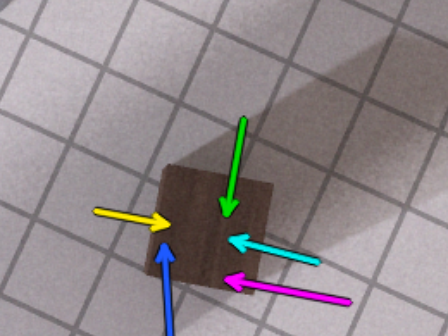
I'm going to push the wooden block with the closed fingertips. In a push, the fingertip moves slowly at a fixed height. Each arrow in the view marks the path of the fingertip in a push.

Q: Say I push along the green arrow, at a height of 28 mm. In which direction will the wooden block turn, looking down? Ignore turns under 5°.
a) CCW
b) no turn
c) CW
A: c
